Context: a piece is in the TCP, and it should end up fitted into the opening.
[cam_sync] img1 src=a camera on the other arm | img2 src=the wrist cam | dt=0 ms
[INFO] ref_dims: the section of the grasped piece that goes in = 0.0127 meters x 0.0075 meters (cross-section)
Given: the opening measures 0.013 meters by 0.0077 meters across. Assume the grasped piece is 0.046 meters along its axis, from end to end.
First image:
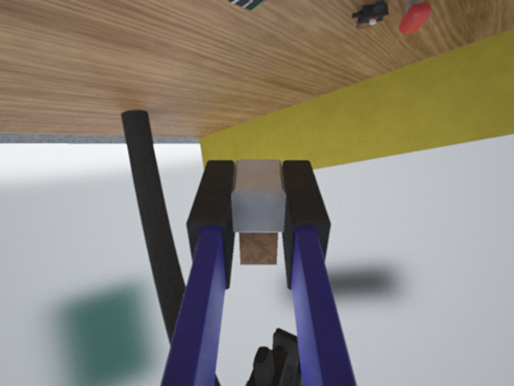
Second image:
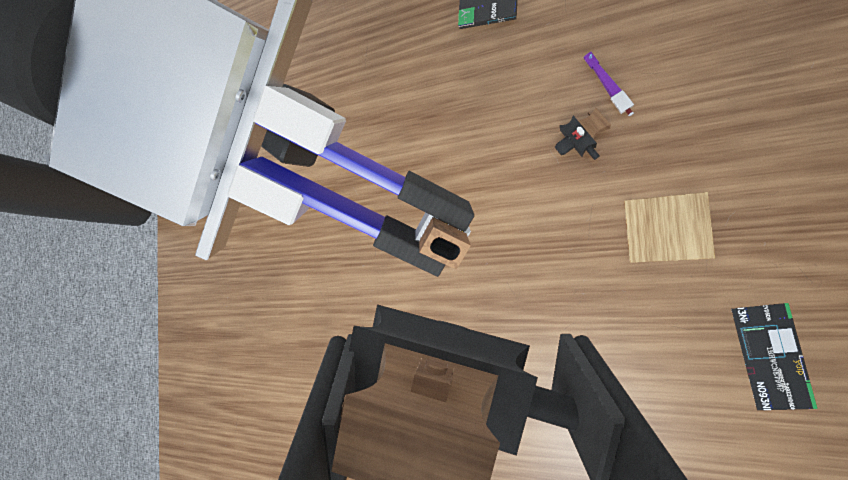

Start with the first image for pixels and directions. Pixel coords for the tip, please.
[261, 354]
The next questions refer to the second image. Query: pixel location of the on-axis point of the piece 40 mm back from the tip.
[420, 429]
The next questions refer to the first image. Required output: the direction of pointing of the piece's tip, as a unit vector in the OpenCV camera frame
[-0.13, -0.95, -0.27]
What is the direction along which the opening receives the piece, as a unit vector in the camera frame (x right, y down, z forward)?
[0.00, -0.84, -0.54]
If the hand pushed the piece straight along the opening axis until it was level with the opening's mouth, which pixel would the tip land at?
[262, 254]
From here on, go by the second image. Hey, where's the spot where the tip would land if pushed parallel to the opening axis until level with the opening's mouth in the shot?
[438, 242]
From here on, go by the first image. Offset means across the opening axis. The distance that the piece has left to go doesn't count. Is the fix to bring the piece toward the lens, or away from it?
Away from the lens, 3.9 mm.
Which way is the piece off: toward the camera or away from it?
Toward the camera, 3.9 mm.
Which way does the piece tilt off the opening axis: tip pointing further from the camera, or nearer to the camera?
Further
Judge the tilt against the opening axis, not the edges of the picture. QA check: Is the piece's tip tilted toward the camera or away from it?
The tip is tilted 17° away from the camera.
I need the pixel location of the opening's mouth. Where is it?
[258, 246]
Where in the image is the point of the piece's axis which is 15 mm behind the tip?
[265, 378]
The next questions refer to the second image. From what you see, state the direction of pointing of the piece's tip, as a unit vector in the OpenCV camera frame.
[0.18, -0.11, 0.98]
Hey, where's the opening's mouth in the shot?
[445, 249]
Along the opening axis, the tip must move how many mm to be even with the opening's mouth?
64.9 mm
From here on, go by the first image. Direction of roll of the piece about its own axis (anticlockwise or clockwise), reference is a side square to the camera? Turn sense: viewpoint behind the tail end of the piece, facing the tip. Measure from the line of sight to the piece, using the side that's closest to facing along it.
Anticlockwise
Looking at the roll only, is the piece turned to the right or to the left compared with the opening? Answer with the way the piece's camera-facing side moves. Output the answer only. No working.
Left
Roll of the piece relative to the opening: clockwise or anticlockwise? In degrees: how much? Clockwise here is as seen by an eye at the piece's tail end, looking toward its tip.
Anticlockwise, 17°
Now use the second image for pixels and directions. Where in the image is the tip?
[450, 334]
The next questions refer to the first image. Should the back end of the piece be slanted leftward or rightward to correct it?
It should be slanted leftward.
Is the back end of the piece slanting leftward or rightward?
It slants rightward.
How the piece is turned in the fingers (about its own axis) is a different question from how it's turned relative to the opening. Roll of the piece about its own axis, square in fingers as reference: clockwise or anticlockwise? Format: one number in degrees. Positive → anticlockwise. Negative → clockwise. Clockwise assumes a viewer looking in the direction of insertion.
-12
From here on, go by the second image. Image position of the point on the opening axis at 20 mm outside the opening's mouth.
[448, 269]
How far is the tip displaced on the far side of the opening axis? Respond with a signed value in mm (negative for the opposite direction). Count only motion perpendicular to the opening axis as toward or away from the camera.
-3.6
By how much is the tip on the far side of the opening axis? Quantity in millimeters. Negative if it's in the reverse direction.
-3.6
